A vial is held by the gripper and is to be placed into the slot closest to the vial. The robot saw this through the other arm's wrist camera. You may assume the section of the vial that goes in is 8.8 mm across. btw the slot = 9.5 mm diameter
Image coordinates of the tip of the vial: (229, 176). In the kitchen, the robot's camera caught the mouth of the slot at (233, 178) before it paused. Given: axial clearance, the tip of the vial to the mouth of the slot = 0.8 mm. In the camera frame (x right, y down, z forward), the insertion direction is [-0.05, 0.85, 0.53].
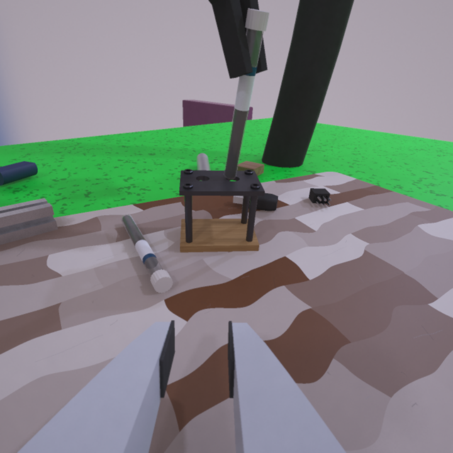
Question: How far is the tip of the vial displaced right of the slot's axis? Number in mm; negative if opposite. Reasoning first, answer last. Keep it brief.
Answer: Tip at (229, 176), slot at (233, 178)
Gap along the axis ≈ 0.8 mm
Pushed straight in, it lands at (229, 177)
Its miss has a component of 3.4 px left
Scale that way ≈ 1.41 px/mm
Offset = 3.4 / 1.41 = 2.4 mm
=> -2.4

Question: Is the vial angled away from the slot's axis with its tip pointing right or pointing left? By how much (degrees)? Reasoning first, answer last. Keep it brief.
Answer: Tip at (229, 176)
50 mm back along its center line: (242, 103)
If it were straight, that would be at (234, 100)
The difference has a component of 8.3 px right
At about 1.65 px/mm, that's 8.3 / 1.65 = 5.0 mm
Its back end leans asin(5.0 / 50) = 6° that way, so its tip points left
=> 6° left

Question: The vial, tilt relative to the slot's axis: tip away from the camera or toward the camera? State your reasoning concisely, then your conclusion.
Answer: If it were straight, the vial would be seen about 68° from end-on
It's seen about 61° from end-on
Its back end leans 68 - 61 = 7° toward the camera, so its tip points away from the camera
=> Away
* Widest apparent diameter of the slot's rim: 13 px
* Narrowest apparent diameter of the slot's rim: 5 px
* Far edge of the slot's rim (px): (233, 176)
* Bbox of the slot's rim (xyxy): [226, 176, 239, 181]
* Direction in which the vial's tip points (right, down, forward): [-0.14, 0.76, 0.63]
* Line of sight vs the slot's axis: 68°
